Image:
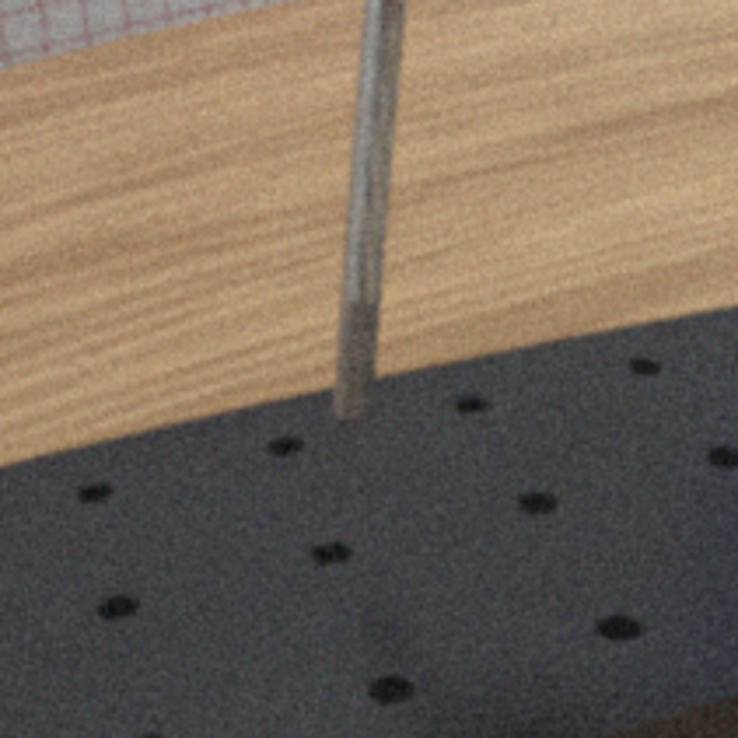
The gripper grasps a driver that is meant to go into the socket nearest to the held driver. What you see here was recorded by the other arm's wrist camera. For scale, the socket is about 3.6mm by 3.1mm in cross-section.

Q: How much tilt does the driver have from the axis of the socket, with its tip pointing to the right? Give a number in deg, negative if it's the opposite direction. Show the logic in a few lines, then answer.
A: Tip at [352, 415]
30 mm back along its center line: [381, 48]
If it were straight, that would be at [316, 65]
The difference has a component of 69.2 px to the right
At about 13.46 px/mm, that's 69.2 / 13.46 = 5.1 mm
Its rear end leans asin(5.1 / 30) = 10° that way, so its tip points to the left
So: -10

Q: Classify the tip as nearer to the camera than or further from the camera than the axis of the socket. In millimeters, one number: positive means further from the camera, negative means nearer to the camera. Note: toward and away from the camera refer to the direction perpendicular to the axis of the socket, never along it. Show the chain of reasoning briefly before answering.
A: Tip at [352, 415], socket at [331, 551]
Gap along the axis ≈ 10.6 mm
Pushed straight in, it lands at [365, 520]
Its miss has a component of 26.0 px further from the camera
Scale that way ≈ 6.87 px/mm
Offset = 26.0 / 6.87 = 3.8 mm
So: 3.8

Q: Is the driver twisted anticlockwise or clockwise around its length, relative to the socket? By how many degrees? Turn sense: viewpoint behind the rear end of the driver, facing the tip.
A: Can't tell exactly from this view: somewhere between 37° clockwise and 1° clockwise. A closer look or another angle would help.

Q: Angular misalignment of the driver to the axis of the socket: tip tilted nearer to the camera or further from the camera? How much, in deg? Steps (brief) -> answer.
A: If it were straight, the driver would be seen about 59° from end-on
It's seen about 72° from end-on
Its rear end leans 72 - 59 = 13° further from the camera, so its tip points nearer to the camera
So: 13° nearer

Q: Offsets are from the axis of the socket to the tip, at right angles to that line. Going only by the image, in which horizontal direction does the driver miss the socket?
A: Rightward

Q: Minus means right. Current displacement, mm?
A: -3.2 mm

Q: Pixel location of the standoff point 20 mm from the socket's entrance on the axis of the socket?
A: [302, 342]
